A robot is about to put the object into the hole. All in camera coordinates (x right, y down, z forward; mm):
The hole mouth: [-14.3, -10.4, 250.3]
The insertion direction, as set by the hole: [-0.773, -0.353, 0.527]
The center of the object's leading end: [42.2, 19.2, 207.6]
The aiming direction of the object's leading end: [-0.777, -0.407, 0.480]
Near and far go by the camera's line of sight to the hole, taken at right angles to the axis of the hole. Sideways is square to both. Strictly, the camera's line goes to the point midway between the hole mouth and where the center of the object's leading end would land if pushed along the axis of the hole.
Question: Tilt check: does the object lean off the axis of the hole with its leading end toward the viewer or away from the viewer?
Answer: Toward
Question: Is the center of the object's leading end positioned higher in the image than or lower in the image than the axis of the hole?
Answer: Lower
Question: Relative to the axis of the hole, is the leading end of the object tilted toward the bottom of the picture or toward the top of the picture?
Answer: Up
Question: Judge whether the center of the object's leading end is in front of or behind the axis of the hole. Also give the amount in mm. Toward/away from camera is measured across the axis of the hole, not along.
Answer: In front, 2.8 mm
